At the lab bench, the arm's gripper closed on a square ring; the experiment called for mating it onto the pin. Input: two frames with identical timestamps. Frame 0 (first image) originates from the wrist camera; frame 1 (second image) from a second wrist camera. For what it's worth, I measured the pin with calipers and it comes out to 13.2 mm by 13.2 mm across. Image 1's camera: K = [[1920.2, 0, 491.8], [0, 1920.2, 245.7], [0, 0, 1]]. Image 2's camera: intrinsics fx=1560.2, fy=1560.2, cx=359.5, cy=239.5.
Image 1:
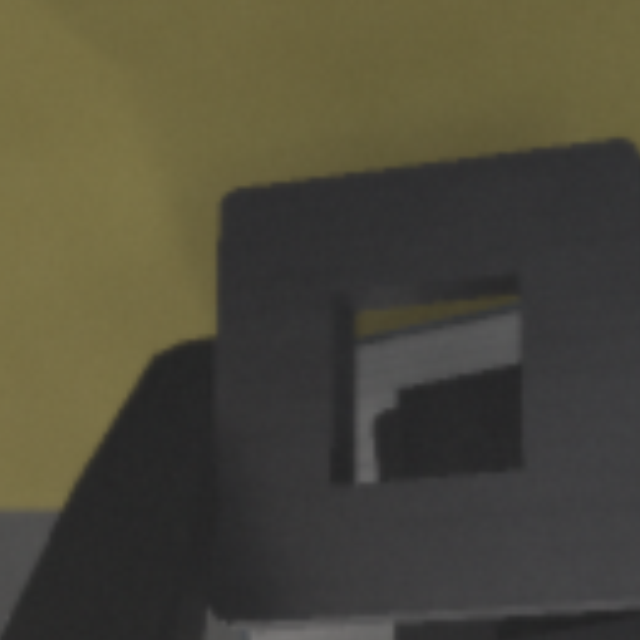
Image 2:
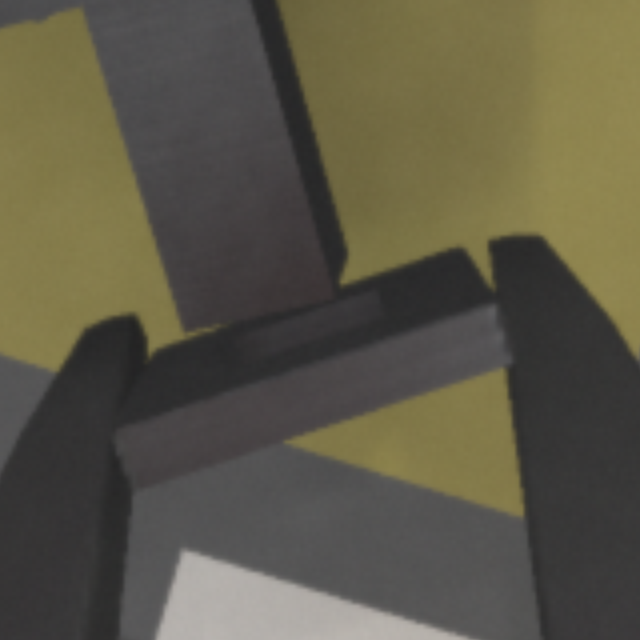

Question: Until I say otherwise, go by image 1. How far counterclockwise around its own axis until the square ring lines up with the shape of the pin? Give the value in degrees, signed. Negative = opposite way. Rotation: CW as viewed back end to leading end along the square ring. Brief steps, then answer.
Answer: Across its leading end, its midline runs from (444, 186) to (451, 620)
Matched to the pin, that would run from (417, 191) to (481, 616)
So it's rolled about 8° clockwise
Answer: +8
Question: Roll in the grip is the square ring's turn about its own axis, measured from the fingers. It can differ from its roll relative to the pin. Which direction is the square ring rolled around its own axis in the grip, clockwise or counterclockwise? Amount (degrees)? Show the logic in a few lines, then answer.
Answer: Across its leading end, its midline runs from (444, 186) to (451, 620)
Square in the fingers, that would run from (418, 191) to (479, 616)
So it's rolled about 7° clockwise
Answer: 7° clockwise
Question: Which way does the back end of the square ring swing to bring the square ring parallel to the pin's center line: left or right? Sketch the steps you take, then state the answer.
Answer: Leading end at (447, 395)
10 mm back along its center line: (402, 363)
If it were straight, that would be at (410, 348)
The difference has a component of 8.4 px left
At about 13.87 px/mm, that's 8.4 / 13.87 = 0.6 mm
Its back end leans asin(0.6 / 10) = 3° that way, so its leading end points right
Answer: right
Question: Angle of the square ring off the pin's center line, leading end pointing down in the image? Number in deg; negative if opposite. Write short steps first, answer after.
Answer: Leading end at (447, 395)
10 mm back along its center line: (402, 363)
If it were straight, that would be at (410, 348)
The difference has a component of 13.8 px down in the image
At about 13.48 px/mm, that's 13.8 / 13.48 = 1.0 mm
Its back end leans asin(1.0 / 10) = 6° that way, so its leading end points up in the image
Answer: -6
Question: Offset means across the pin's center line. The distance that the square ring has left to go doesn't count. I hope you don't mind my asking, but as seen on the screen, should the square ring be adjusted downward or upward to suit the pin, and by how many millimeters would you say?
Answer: Downward, 3.0 mm
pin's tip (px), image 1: (487, 452)
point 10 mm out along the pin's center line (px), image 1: (453, 409)
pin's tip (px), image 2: (269, 292)
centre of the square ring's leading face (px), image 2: (304, 327)
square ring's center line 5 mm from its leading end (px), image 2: (323, 379)
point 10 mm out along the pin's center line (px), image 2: (300, 397)
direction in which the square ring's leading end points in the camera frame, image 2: [-0.32, -0.94, -0.13]
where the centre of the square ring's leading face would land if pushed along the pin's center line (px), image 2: (290, 278)
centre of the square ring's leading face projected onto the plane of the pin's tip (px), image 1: (464, 415)
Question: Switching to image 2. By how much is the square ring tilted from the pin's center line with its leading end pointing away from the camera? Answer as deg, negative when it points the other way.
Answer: +6
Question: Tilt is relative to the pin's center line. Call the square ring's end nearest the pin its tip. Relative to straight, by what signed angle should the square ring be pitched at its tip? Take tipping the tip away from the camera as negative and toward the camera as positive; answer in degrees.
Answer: +6°
